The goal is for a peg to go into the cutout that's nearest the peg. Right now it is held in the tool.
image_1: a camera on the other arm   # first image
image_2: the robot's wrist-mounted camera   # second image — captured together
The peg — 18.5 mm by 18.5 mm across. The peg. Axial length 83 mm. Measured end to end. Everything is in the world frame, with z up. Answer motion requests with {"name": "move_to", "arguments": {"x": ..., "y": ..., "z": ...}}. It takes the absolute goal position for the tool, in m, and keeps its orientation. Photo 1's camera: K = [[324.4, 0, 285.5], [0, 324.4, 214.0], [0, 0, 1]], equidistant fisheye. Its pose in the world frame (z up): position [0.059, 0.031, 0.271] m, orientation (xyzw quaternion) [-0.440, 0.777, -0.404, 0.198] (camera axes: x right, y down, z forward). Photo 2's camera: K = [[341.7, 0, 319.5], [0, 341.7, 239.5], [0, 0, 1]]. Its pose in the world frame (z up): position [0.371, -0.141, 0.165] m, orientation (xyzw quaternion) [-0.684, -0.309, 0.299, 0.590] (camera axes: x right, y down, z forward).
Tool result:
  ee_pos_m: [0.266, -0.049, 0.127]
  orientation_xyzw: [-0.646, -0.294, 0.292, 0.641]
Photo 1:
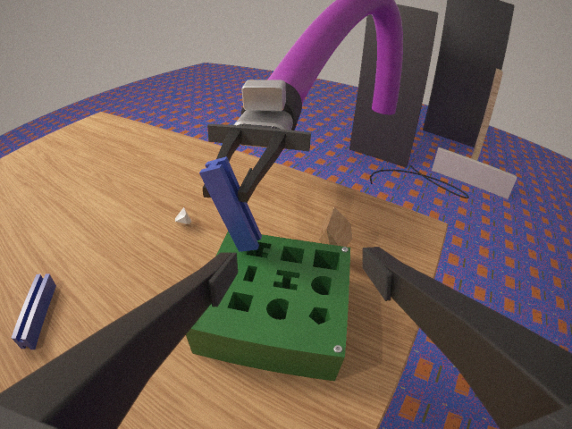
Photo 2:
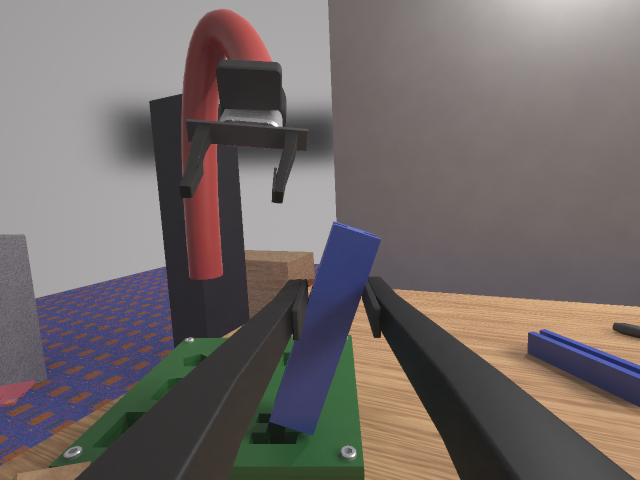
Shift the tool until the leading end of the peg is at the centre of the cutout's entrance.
{"name": "move_to", "arguments": {"x": 0.261, "y": -0.055, "z": 0.121}}
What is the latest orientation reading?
[-0.646, -0.294, 0.292, 0.641]
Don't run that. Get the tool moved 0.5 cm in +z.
{"name": "move_to", "arguments": {"x": 0.266, "y": -0.049, "z": 0.132}}
